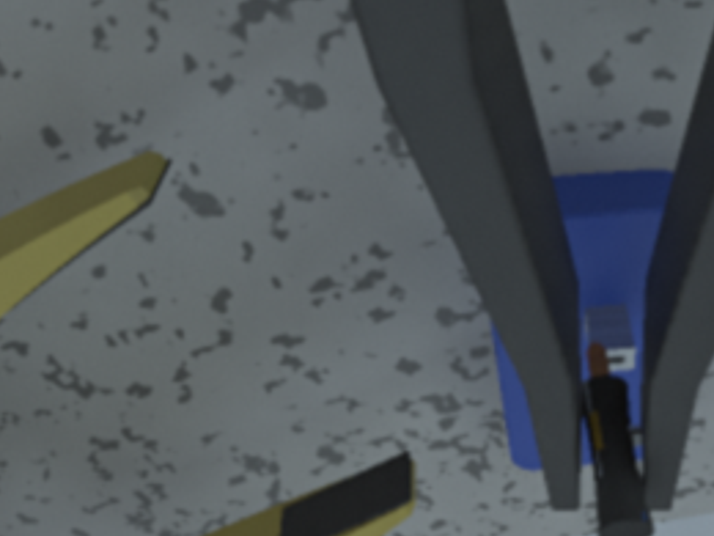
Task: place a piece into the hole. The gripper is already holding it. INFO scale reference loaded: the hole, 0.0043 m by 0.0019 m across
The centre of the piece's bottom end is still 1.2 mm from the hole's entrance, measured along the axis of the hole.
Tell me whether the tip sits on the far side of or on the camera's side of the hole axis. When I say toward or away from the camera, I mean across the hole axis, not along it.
Camera's side

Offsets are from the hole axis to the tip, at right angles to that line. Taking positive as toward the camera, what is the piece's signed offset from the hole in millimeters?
+6.5 mm

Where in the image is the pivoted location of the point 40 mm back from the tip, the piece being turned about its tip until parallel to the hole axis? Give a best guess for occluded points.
[625, 530]

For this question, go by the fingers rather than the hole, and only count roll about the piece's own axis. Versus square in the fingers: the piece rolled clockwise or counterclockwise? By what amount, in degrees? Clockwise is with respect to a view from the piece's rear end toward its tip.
Hard to tell from this view: somewhere between 39 deg clockwise and 7 deg counterclockwise. A closer look or another angle would help.

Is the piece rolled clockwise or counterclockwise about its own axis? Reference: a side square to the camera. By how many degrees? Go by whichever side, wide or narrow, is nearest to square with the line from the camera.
Hard to tell from this view: probably between 33 deg clockwise and 13 deg counterclockwise. I'd look again from closer, or from another side.

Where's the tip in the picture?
[594, 343]

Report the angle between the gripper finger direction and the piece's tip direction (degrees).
90 deg

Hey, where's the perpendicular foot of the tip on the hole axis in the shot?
[614, 365]

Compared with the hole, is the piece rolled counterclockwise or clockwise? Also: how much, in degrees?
Unclear from this view: somewhere between 28 deg clockwise and 18 deg counterclockwise. I'd look again from closer, or from another side.

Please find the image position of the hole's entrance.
[613, 360]

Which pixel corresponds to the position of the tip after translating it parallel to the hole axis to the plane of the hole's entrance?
[594, 338]

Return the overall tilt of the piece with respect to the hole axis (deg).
0 deg
